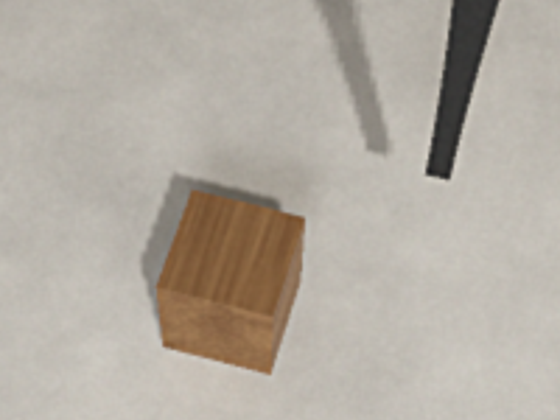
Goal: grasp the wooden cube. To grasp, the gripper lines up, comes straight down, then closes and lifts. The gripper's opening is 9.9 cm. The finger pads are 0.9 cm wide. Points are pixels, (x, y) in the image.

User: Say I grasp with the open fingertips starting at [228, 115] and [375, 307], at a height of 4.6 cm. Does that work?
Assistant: No.
